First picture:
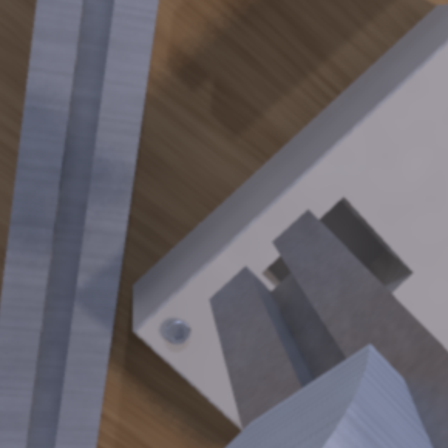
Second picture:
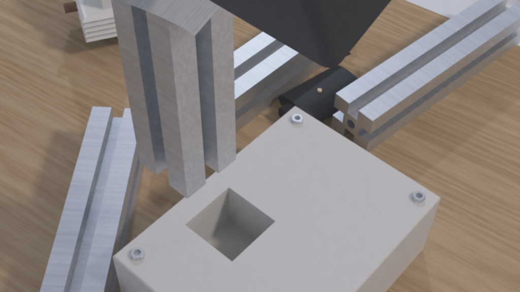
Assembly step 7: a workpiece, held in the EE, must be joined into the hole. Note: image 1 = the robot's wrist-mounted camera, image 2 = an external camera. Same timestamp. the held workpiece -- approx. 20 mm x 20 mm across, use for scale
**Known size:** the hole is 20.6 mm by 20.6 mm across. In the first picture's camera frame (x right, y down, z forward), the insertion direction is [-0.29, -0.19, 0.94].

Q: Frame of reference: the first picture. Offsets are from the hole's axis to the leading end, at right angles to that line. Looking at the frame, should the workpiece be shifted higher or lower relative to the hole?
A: Lower

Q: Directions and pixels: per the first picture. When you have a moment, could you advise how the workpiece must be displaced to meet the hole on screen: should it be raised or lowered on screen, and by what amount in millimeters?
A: Lowered, 4.0 mm

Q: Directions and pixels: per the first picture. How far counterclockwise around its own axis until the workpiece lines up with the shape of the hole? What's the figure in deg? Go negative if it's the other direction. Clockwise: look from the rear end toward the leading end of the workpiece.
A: 1

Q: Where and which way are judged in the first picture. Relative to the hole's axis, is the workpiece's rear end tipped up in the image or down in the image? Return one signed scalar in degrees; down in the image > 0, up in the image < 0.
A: 0
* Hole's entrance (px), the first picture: [339, 273]
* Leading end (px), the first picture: [302, 299]
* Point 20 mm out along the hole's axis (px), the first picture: [365, 302]
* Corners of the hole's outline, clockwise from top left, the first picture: [261, 273], [343, 196], [413, 272], [335, 347]
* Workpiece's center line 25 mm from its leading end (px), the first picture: [335, 352]
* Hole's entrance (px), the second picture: [230, 222]
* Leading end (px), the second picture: [188, 160]
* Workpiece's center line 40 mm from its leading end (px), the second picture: [177, 58]
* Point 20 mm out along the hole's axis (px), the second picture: [229, 184]
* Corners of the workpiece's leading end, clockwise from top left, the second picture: [139, 162], [188, 125], [236, 159], [187, 198]
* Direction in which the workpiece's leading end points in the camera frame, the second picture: [-0.02, 0.66, 0.75]
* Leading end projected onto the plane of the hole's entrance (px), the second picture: [192, 216]
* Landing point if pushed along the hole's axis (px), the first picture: [275, 256]

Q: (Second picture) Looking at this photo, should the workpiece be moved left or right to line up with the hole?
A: It should be moved right.
